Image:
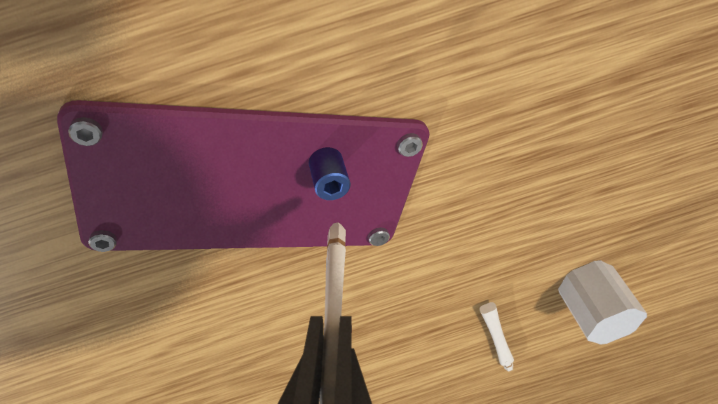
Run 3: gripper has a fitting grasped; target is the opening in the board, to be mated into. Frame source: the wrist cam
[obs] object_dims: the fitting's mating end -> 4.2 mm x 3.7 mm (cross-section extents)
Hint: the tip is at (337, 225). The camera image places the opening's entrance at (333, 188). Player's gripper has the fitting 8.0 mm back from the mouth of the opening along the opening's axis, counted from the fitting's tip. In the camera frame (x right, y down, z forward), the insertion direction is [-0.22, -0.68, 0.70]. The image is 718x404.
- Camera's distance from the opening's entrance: 12.5 cm
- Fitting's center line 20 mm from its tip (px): (334, 292)
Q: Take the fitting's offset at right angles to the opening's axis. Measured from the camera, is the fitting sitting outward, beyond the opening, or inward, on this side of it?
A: Outward
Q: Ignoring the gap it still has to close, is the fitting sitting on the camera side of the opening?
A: No
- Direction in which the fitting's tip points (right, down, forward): [0.00, -0.65, 0.76]
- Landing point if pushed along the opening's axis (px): (330, 202)
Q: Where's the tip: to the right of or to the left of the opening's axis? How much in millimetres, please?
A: 1 mm left
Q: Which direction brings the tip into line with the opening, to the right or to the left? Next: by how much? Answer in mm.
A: 1 mm right
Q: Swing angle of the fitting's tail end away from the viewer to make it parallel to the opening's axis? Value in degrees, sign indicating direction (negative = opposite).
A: 6
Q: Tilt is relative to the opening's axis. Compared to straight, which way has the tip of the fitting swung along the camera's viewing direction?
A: Away from the camera
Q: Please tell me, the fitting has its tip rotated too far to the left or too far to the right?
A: Too far to the right.
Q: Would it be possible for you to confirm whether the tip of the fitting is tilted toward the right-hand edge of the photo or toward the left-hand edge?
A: It is tilted toward the right-hand edge.
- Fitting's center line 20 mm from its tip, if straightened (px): (355, 295)
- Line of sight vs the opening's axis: 43°
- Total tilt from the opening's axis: 13°
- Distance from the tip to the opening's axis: 5 mm
